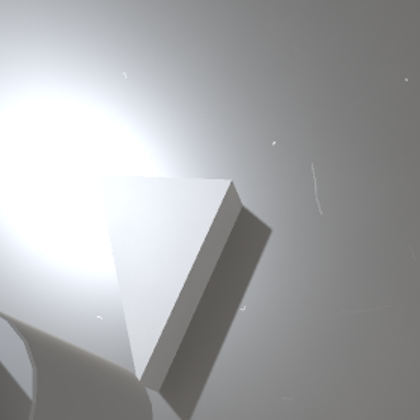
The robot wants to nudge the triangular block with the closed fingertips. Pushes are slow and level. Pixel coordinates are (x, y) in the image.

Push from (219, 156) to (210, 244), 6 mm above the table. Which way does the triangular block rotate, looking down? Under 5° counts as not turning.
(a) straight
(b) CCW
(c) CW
c

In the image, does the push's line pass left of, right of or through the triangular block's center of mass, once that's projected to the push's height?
Right of it

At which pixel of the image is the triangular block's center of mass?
(165, 253)
